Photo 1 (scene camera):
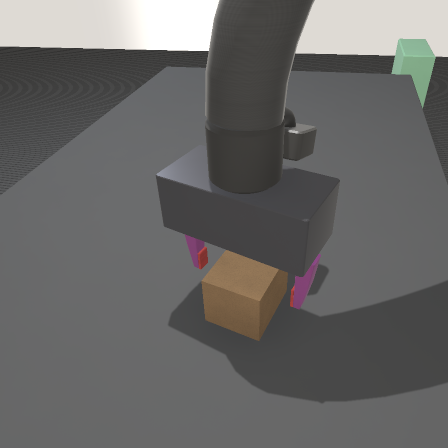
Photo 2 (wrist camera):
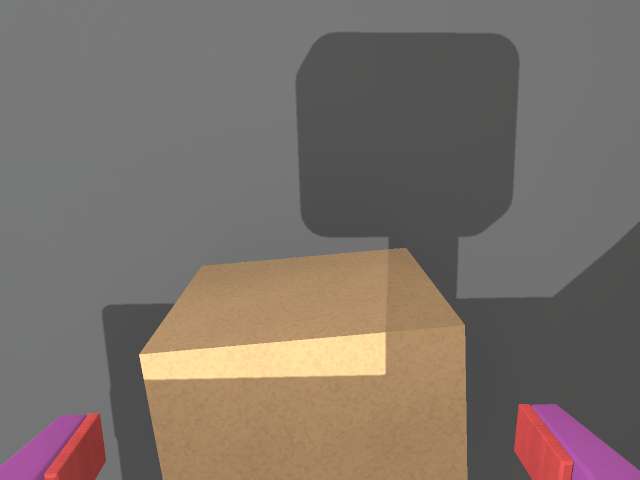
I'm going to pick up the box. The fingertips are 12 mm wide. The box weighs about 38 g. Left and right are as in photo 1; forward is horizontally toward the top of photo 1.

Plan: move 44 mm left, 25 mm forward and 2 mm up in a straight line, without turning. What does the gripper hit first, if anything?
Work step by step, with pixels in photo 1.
Path of the gripper's tip: (246, 283) to (196, 263)
Height above the table: 26 mm to 29 mm
After 16 mm, a finger hits the box at (271, 282).
Answer: The box
